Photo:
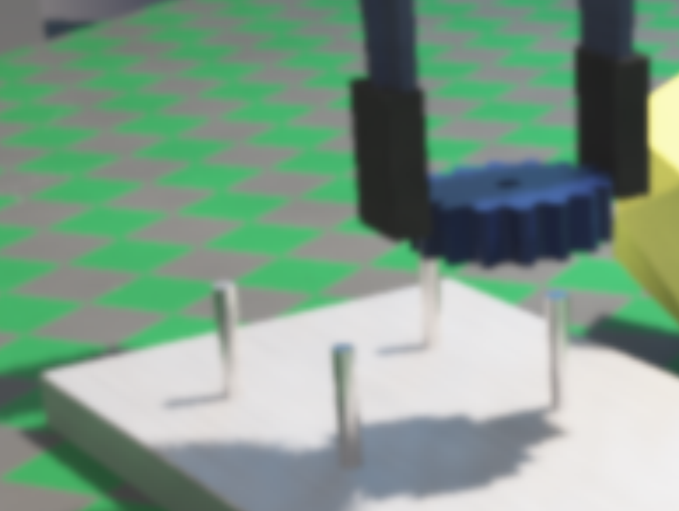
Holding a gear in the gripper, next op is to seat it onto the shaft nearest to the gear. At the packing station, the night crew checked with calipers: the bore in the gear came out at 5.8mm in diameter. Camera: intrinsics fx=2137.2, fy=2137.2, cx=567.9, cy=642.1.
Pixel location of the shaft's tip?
(556, 294)
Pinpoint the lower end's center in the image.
(512, 240)
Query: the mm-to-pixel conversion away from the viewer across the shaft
1.3
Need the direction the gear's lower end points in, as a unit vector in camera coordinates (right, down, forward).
[0.05, 0.90, 0.43]
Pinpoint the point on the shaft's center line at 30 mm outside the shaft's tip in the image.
(552, 166)
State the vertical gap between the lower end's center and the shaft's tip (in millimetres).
18
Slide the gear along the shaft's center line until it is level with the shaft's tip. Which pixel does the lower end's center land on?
(515, 318)
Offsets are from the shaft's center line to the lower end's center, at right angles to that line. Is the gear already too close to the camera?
Yes
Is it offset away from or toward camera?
Toward
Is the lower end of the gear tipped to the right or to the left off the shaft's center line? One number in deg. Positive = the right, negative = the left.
2
